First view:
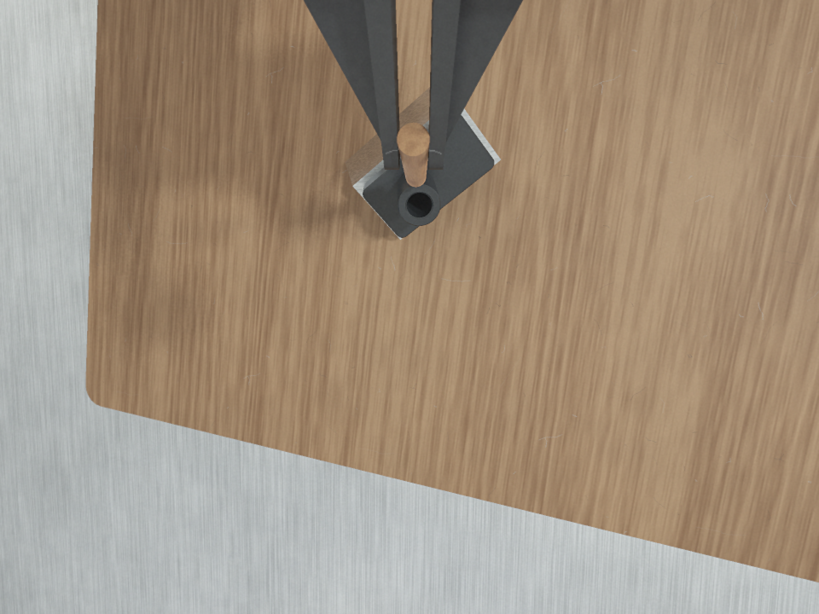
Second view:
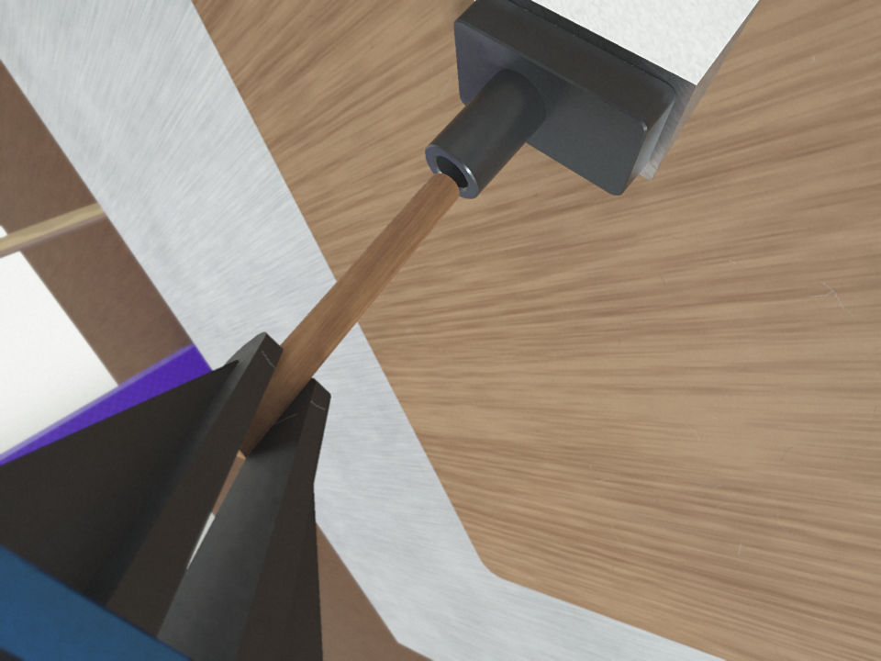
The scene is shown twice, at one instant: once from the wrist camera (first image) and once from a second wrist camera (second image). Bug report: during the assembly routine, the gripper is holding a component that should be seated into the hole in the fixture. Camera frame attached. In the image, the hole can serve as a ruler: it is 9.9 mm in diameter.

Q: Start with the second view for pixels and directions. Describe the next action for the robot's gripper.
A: Swing the component's back end 20 degrees further from the camera, pivoting on its tip. Move the component 1.1 mm to the left and 13.5 mm further from the camera. Then guide it straight in.

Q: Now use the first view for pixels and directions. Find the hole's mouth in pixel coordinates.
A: (419, 205)

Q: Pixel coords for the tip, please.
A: (415, 176)

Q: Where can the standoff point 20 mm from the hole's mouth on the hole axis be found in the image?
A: (422, 222)

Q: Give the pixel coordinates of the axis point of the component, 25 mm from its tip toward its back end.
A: (415, 166)

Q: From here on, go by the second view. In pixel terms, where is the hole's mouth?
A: (450, 173)

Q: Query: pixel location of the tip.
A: (444, 188)

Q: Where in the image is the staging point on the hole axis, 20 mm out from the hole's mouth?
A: (395, 233)

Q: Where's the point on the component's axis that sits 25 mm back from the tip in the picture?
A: (379, 264)

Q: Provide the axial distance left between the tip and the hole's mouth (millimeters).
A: 9.2 mm

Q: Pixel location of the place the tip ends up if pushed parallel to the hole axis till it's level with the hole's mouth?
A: (471, 158)

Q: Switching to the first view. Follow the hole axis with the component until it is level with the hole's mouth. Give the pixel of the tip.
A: (414, 170)
